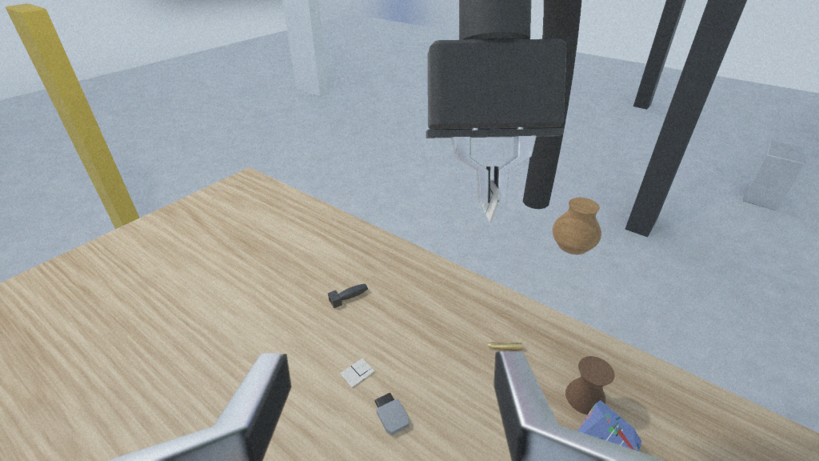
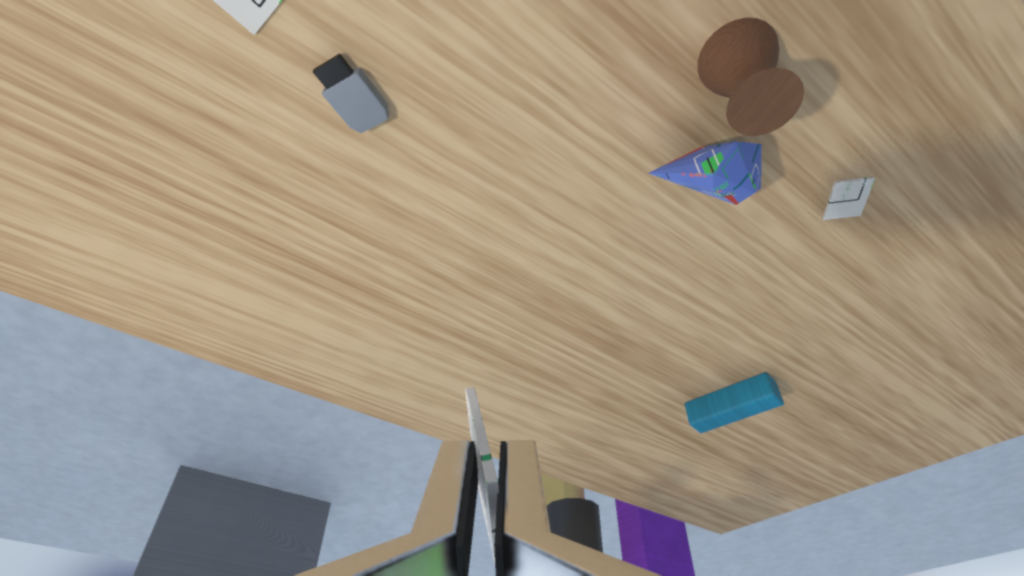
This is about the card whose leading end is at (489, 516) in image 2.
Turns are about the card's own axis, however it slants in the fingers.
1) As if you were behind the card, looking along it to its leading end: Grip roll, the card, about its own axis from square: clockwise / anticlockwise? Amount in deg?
14° anticlockwise
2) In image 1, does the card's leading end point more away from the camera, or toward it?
toward
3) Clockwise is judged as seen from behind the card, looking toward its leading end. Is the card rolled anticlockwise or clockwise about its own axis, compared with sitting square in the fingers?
anticlockwise
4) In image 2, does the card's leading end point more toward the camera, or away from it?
away
